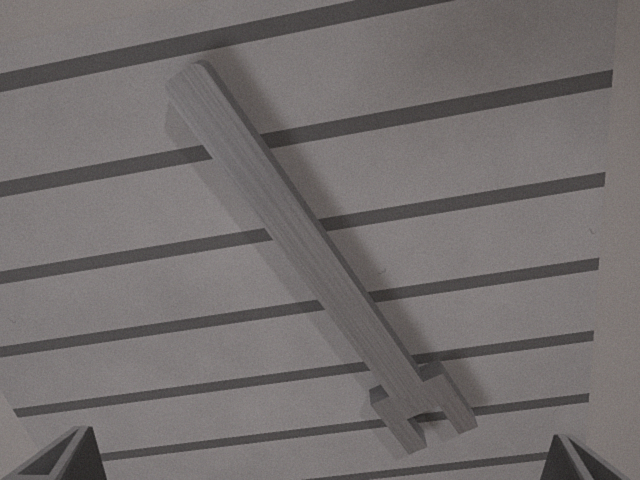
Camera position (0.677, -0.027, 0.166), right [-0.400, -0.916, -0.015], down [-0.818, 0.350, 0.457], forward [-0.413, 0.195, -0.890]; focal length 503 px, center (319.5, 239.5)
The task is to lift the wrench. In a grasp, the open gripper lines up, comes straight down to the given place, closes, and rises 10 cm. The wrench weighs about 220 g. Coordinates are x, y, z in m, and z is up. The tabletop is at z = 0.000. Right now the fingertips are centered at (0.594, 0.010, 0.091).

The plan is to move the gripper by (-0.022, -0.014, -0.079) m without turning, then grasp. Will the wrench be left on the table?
Yes

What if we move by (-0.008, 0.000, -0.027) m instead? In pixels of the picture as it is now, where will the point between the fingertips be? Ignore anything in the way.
(335, 393)

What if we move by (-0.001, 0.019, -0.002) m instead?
(244, 476)

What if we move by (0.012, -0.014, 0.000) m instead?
(364, 401)
